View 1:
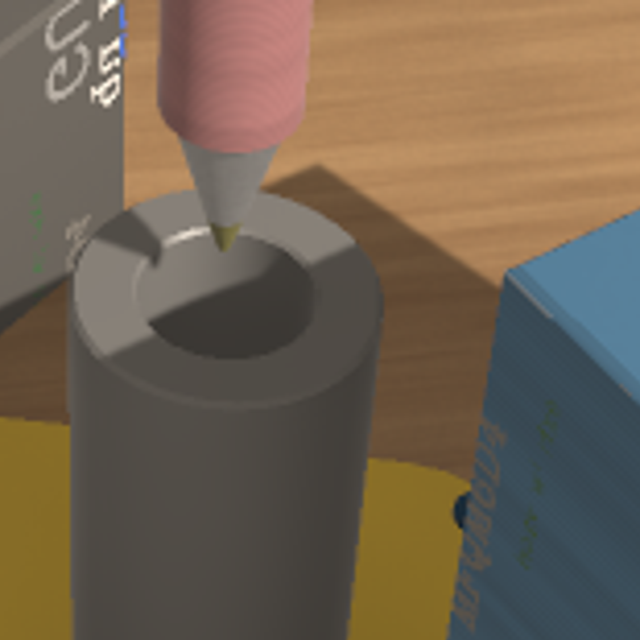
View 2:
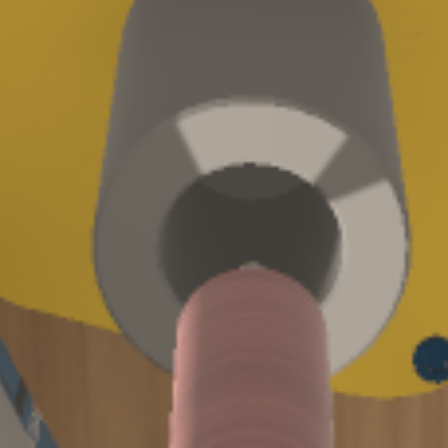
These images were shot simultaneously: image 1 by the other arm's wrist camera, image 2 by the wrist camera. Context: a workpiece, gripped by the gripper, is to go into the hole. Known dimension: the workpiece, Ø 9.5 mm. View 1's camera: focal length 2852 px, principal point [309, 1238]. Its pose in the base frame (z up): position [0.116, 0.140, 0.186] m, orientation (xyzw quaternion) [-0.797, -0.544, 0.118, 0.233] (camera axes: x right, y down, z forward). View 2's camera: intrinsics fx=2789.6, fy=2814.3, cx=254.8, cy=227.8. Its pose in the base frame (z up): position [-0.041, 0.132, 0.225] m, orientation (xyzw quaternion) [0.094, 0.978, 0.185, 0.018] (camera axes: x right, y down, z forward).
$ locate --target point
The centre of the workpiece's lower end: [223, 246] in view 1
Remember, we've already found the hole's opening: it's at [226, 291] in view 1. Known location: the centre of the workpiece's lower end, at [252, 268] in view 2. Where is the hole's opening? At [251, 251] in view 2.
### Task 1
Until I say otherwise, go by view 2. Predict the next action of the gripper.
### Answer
It's lined up and straight, so push it straight in.
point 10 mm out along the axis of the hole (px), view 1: [232, 172]
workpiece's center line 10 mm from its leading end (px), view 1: [229, 122]
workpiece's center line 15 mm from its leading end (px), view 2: [252, 361]
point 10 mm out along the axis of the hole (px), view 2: [251, 309]
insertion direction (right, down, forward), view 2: [0.00, -0.37, 0.93]
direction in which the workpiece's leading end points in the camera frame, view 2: [0.00, -0.37, 0.93]
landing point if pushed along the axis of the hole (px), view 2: [252, 246]
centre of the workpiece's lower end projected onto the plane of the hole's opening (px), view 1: [221, 292]
